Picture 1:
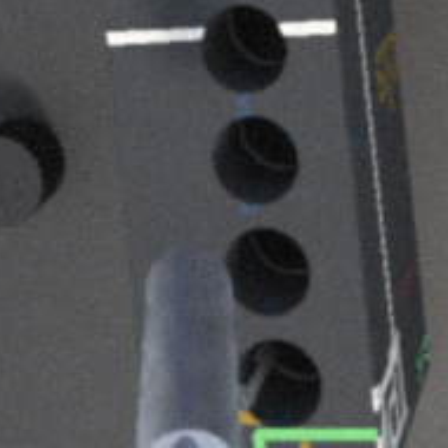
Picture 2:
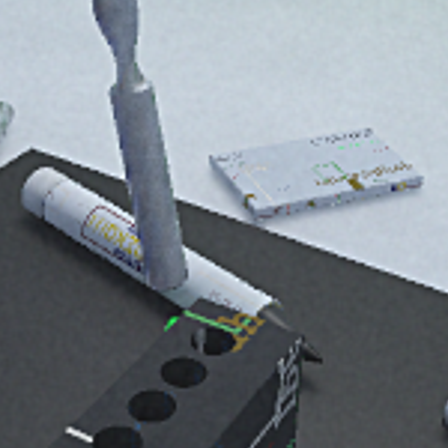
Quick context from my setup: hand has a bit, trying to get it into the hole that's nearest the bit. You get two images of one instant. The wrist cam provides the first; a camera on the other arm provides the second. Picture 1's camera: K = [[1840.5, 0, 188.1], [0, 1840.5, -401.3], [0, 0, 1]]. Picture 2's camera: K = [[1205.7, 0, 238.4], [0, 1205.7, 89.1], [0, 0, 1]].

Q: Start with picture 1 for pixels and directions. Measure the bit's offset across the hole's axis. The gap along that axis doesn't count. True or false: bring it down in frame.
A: False
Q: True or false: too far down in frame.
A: True
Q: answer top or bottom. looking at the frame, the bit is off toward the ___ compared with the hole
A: bottom
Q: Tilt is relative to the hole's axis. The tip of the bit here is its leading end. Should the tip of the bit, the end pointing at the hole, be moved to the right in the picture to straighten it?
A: Yes
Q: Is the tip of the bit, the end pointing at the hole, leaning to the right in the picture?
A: No
